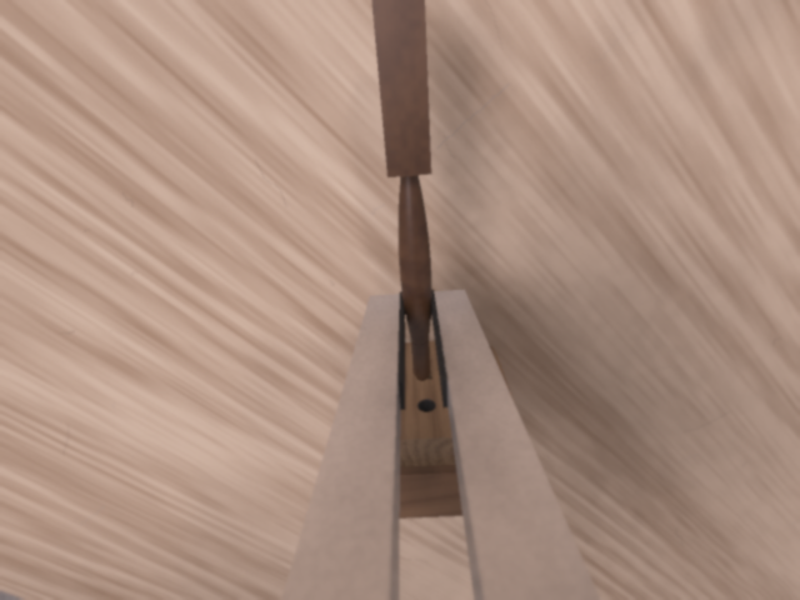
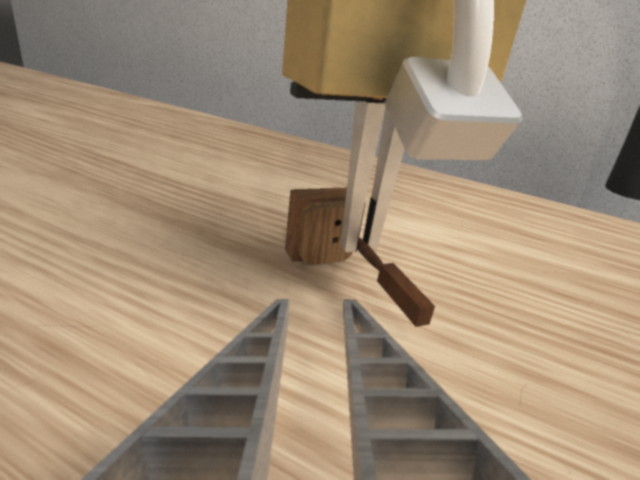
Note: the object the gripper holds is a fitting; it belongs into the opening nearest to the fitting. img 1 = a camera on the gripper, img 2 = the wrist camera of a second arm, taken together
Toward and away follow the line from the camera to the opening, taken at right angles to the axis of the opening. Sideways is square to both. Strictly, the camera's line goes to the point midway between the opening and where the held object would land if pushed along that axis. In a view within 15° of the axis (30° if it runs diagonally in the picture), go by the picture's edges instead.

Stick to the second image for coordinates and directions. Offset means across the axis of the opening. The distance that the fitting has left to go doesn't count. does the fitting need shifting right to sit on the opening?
no

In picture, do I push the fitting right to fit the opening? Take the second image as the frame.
No

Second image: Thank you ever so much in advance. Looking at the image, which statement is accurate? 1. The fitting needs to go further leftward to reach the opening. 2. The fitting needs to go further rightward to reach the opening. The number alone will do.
1
